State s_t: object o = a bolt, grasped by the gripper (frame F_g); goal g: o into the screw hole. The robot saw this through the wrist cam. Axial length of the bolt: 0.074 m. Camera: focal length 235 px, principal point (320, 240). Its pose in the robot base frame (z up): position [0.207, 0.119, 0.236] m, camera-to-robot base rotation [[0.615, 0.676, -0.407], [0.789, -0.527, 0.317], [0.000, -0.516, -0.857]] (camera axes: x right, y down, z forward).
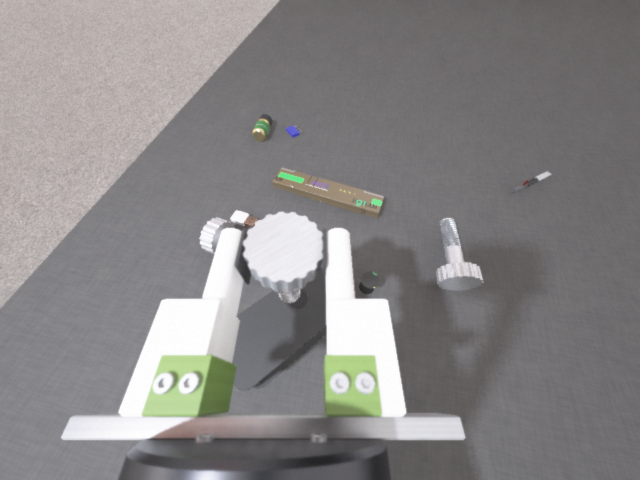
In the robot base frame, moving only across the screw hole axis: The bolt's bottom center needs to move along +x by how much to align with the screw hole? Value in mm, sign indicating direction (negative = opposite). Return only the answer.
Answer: 0.6
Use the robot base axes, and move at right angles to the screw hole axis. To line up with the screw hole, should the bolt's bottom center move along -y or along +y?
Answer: +y
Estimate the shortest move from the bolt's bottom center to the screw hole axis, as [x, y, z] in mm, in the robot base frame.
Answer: [0.6, 4.6, 0.0]
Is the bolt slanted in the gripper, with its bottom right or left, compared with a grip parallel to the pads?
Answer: Left
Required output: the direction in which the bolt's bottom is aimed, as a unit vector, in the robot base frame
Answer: [-0.05, -0.06, -1.00]
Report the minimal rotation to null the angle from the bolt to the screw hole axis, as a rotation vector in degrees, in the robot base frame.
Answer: [3, -3, 0]
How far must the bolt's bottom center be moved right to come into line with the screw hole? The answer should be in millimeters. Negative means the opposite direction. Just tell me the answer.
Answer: 4.6
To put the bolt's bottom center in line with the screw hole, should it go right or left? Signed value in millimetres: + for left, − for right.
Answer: -4.6
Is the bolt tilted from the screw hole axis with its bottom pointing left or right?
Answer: Left
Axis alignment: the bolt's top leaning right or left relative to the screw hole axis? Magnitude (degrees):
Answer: 4.1 degrees right
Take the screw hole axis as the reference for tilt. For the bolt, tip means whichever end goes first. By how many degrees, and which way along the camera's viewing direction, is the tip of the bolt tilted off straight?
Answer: 1.8° away from the camera
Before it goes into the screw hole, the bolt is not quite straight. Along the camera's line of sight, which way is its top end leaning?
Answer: Toward the camera
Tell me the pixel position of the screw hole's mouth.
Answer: (297, 298)
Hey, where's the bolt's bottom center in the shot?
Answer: (289, 292)
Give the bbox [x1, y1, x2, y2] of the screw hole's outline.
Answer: [287, 289, 307, 308]
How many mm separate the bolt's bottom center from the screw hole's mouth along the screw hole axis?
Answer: Unclear from this far: about 11 to 32 mm. A closer look would help.
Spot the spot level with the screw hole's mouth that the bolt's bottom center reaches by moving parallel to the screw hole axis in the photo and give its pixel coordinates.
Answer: (292, 301)
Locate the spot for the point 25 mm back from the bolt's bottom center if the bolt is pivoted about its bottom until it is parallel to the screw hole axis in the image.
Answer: (285, 280)
